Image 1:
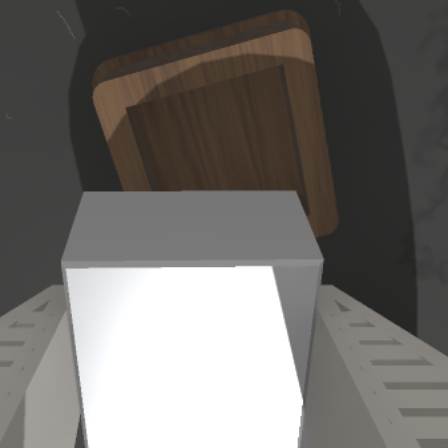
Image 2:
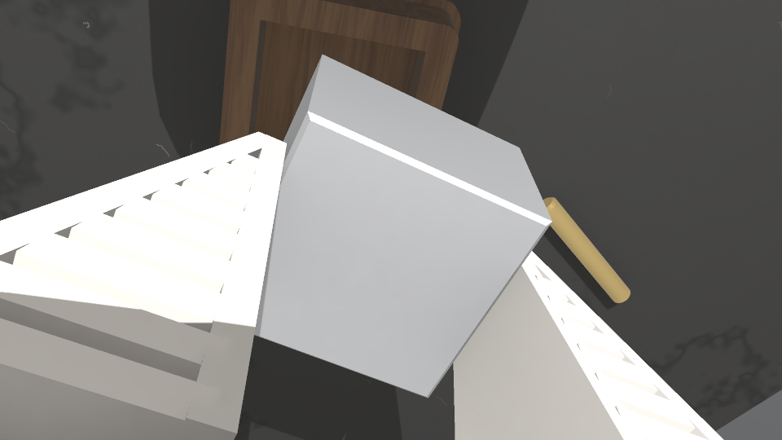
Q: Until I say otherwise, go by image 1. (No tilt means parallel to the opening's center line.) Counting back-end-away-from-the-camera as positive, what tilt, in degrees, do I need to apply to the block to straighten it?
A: -2 degrees
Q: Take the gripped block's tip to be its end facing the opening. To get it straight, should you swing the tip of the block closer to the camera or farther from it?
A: farther
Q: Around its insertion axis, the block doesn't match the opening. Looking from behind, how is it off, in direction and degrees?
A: Clockwise by 15°
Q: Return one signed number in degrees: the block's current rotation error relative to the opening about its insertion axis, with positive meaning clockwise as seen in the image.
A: 15
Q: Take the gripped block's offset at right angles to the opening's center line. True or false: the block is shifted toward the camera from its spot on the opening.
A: False
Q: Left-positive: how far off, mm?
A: 8 mm
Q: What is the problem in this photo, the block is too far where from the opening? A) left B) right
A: A
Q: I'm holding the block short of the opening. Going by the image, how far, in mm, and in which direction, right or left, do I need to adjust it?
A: 8 mm, right
